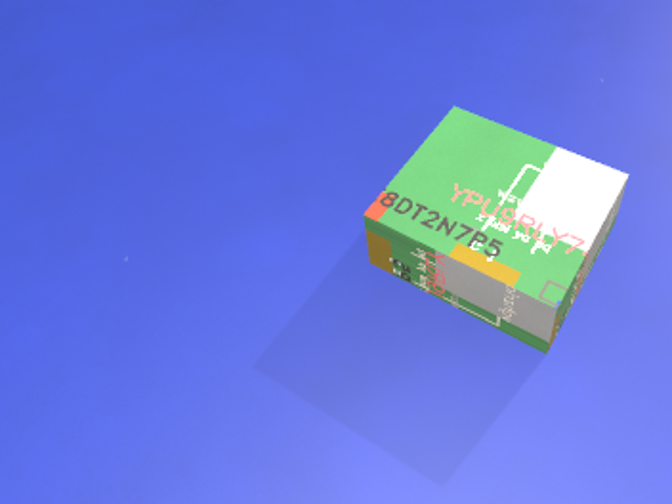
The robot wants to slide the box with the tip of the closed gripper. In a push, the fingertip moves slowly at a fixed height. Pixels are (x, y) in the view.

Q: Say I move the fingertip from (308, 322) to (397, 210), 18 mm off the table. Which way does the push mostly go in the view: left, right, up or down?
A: up

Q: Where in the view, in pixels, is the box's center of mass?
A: (496, 219)

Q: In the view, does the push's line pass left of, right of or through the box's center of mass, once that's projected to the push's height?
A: Left of it

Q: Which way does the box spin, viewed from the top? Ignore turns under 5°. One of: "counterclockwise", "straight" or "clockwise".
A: clockwise
